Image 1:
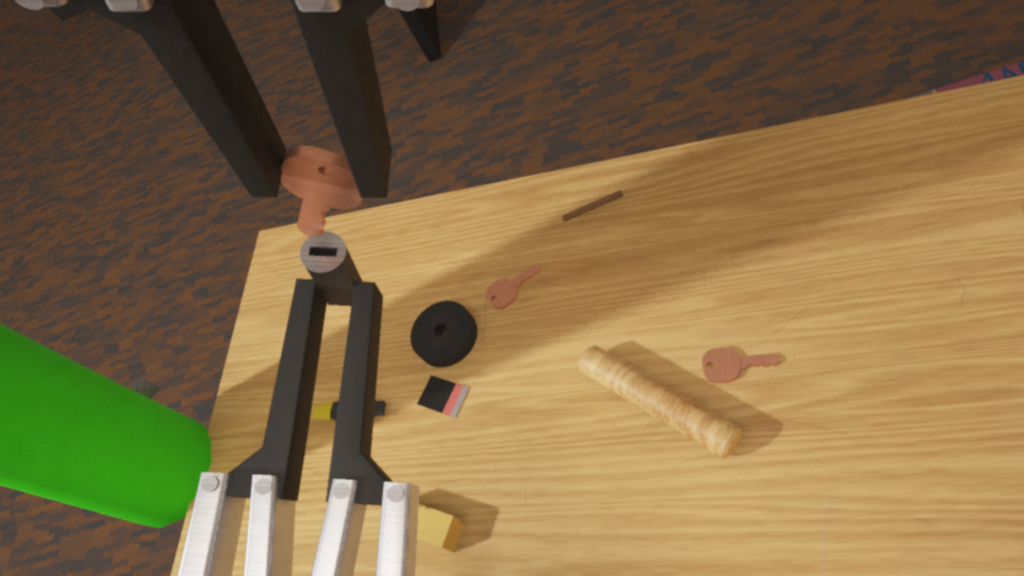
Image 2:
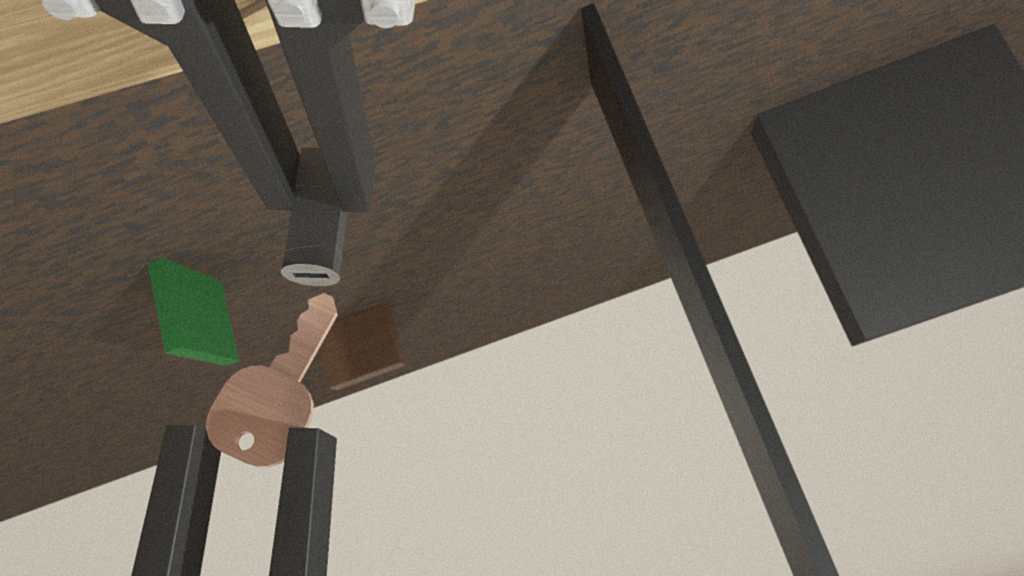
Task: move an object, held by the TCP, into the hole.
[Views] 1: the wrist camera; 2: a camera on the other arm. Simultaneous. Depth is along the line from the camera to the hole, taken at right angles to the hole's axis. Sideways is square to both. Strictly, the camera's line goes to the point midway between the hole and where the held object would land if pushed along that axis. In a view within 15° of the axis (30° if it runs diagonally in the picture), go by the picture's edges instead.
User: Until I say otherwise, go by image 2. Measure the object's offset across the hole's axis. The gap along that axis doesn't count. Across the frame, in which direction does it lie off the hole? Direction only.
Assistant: right

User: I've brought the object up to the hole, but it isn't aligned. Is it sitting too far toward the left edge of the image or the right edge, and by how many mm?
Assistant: The right edge, 4.7 mm

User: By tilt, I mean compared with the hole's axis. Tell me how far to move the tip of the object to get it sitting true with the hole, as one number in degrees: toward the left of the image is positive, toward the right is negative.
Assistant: 21.0°

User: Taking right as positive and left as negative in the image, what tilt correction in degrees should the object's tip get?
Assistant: -21.0°

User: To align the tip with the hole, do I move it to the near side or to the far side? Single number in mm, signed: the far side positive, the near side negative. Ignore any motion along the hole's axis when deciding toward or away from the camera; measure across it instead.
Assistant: -2.8

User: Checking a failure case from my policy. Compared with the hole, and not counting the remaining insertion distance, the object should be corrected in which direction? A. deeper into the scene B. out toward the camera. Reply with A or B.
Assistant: B
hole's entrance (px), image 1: (323, 251)
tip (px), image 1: (309, 232)
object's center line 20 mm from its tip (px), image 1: (318, 199)
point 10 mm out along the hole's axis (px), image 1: (314, 235)
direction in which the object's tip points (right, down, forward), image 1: [-0.37, 0.36, 0.86]
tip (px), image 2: (328, 296)
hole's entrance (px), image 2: (310, 275)
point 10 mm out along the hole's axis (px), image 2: (305, 315)
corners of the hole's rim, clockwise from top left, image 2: (291, 272), (326, 273), (329, 278), (295, 277)
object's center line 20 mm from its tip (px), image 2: (286, 371)
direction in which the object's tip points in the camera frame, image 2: [0.40, -0.85, 0.34]
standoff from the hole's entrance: 3.6 mm
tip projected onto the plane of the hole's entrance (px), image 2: (330, 282)
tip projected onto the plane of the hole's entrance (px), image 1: (312, 238)
